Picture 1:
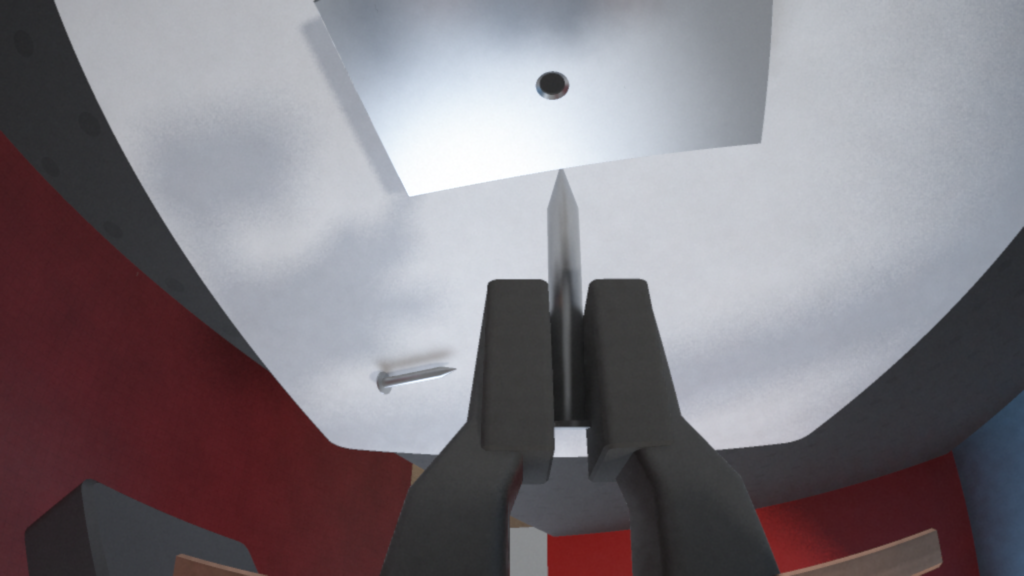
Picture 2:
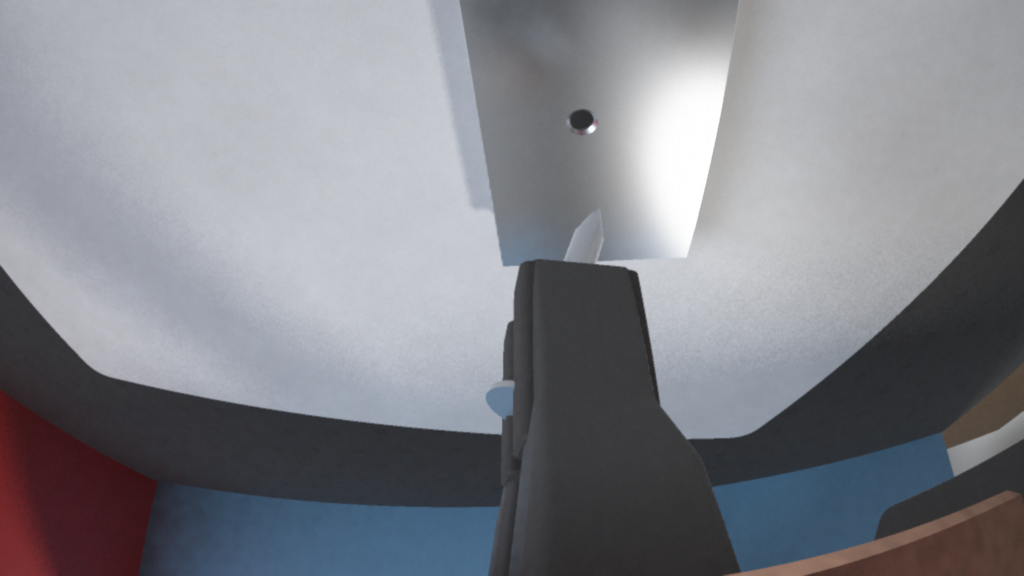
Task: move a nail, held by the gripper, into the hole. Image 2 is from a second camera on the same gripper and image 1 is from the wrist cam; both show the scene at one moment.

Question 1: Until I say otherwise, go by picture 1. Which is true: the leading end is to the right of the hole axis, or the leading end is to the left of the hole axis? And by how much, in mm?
Left, 0.1 mm

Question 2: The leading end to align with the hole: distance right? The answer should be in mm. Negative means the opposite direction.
0.1

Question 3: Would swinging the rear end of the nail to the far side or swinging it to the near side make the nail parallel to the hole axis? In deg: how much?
Near side, 19 degrees

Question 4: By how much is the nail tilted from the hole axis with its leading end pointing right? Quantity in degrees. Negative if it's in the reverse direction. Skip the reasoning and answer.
3

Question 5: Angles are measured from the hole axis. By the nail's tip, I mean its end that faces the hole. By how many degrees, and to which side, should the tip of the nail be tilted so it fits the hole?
3° to the left
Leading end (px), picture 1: (561, 169)
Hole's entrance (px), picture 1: (552, 85)
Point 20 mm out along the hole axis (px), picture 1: (557, 131)
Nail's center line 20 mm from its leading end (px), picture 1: (564, 269)
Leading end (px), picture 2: (597, 209)
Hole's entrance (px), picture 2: (582, 122)
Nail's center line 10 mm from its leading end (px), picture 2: (587, 241)
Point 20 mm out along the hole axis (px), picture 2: (591, 171)
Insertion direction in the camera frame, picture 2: [0.01, -0.79, 0.61]
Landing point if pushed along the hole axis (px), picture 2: (582, 121)
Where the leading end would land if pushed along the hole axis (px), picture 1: (552, 85)
